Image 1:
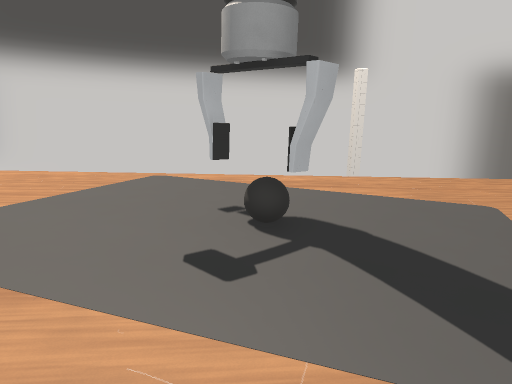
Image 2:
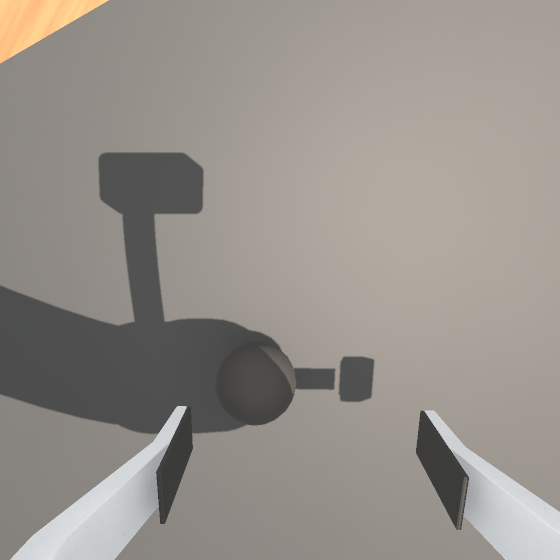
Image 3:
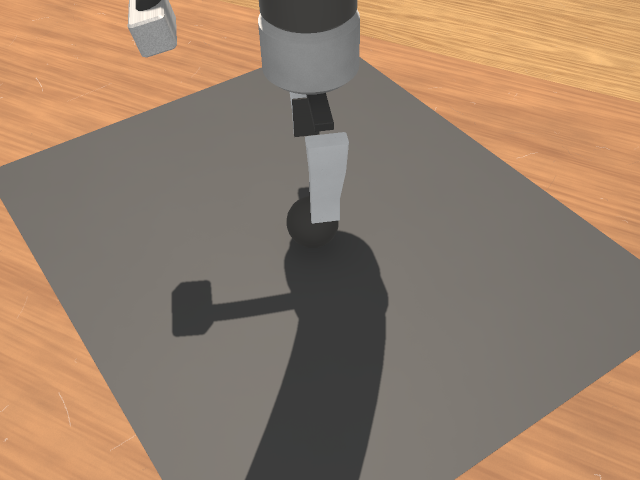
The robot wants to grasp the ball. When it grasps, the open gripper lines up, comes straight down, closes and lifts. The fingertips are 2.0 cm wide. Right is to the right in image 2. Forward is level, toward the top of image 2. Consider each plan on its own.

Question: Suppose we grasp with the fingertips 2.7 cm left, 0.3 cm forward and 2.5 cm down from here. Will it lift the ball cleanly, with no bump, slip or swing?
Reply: Yes

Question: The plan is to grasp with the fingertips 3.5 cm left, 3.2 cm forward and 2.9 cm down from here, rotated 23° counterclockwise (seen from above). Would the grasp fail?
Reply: Yes

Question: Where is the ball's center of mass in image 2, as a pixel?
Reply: (255, 381)

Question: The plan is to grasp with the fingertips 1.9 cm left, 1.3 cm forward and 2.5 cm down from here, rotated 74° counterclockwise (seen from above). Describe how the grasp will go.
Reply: It's held firmly, and lifts cleanly.

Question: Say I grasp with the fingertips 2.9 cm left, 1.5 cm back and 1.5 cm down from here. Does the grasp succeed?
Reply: No

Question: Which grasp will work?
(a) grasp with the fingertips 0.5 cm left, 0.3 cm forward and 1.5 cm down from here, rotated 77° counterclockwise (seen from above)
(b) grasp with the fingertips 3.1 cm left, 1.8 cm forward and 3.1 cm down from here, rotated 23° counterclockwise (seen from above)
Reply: (b)
